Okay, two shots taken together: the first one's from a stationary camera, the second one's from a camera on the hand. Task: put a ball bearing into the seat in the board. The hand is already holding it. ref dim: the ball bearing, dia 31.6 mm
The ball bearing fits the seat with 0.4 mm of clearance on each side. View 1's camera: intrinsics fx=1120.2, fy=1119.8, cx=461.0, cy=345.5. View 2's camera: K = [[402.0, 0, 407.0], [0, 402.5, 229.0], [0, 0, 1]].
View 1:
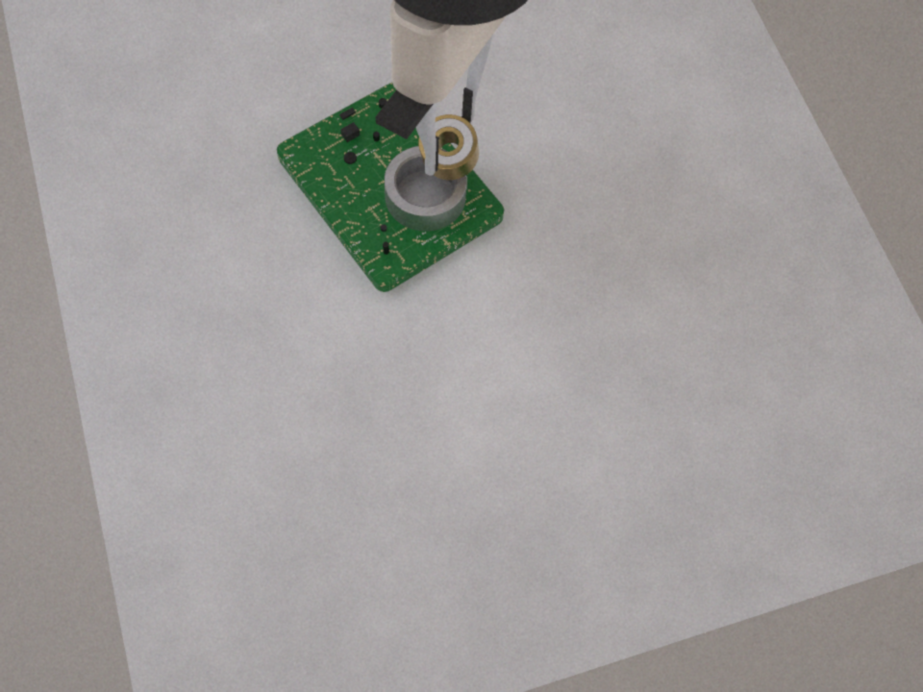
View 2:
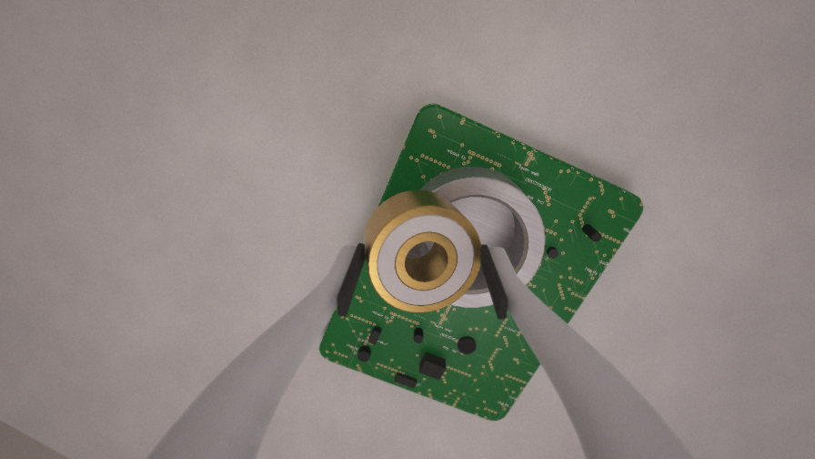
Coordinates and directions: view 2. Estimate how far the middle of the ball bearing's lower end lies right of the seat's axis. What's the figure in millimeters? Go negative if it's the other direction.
-17.9
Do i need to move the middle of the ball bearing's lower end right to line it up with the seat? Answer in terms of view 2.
Yes
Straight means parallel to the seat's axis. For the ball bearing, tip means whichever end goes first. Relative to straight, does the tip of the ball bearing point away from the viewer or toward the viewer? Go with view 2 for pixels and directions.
toward
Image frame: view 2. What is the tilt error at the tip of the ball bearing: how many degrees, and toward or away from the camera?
2° toward the camera
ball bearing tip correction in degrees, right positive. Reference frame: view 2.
12
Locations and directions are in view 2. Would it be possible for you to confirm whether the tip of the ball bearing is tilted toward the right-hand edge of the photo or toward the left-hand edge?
It is tilted toward the left-hand edge.
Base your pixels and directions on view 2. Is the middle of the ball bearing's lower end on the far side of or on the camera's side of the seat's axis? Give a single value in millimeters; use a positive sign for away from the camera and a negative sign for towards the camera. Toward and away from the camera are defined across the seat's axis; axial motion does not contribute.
-7.0
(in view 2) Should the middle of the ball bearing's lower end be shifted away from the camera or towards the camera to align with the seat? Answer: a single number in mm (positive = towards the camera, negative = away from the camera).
-7.0
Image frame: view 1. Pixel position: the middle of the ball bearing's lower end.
(450, 153)
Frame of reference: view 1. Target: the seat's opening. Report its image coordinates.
(425, 179)
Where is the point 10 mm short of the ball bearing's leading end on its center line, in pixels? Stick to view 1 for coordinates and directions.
(448, 145)
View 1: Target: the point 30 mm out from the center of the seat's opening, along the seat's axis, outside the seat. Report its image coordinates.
(426, 148)
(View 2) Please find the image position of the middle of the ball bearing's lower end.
(414, 240)
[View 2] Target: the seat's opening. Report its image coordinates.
(473, 246)
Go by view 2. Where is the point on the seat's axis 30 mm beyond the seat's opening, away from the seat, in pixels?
(487, 293)
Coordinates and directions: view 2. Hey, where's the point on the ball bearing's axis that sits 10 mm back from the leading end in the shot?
(422, 253)
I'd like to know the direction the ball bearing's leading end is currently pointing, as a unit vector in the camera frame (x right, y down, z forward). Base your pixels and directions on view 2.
[-0.18, -0.34, 0.92]
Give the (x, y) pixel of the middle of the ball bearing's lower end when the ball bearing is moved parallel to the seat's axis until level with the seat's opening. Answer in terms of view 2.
(415, 233)
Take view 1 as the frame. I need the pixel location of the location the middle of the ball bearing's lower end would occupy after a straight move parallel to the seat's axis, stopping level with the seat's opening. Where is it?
(450, 159)
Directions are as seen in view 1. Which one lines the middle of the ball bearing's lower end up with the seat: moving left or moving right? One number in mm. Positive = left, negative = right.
13.0
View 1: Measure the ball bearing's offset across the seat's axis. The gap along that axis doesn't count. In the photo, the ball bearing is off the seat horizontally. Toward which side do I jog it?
The left side
